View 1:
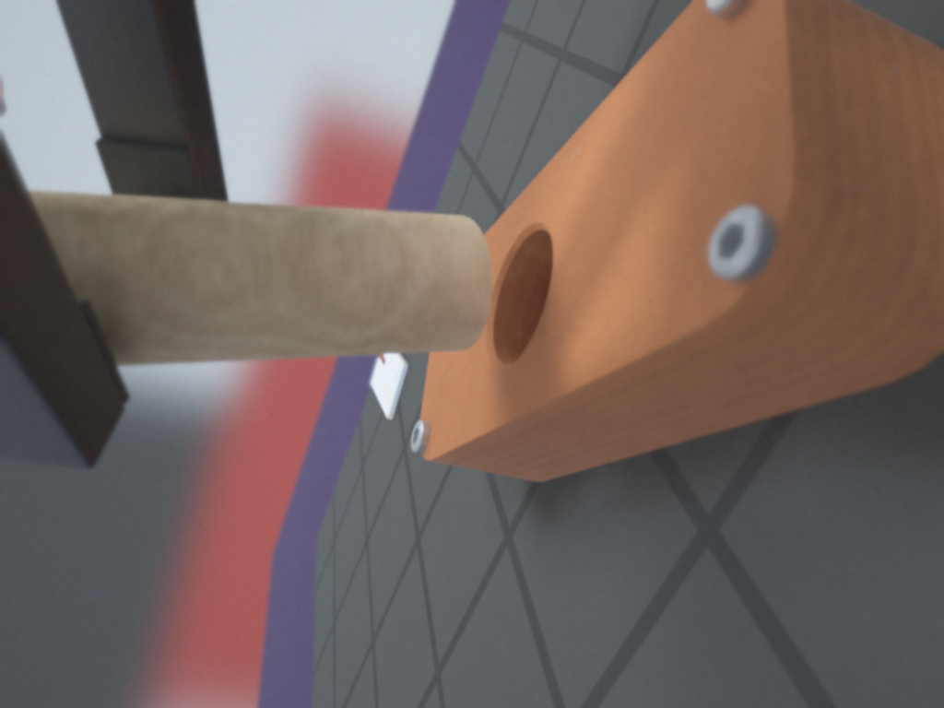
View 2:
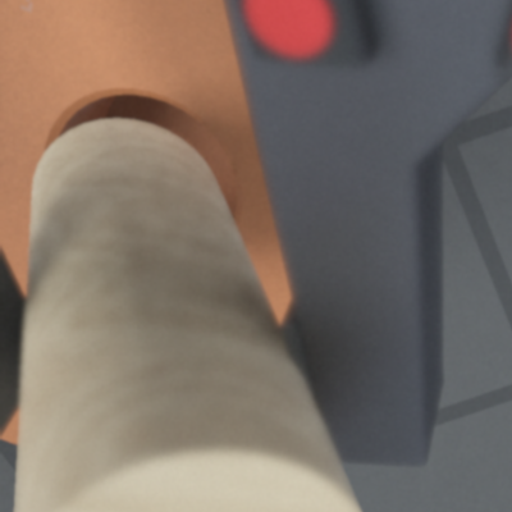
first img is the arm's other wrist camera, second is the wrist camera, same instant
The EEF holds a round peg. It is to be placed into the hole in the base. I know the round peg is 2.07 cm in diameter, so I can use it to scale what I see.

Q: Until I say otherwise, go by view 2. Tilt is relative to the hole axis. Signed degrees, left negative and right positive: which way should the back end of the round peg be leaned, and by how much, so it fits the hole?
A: -18°
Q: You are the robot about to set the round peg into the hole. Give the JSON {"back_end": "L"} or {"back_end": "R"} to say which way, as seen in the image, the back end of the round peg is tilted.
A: {"back_end": "R"}
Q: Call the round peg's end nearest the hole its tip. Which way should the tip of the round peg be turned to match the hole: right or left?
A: Right
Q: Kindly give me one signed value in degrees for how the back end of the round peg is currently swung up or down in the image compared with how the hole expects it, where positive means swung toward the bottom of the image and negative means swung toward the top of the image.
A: +3°
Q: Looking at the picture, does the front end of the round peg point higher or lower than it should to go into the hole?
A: higher
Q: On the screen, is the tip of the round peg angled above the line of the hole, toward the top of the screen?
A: Yes
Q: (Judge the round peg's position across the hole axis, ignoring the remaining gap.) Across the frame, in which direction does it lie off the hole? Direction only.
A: right
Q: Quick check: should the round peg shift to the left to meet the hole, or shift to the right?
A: It should shift to the left.
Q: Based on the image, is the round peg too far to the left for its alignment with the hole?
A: No
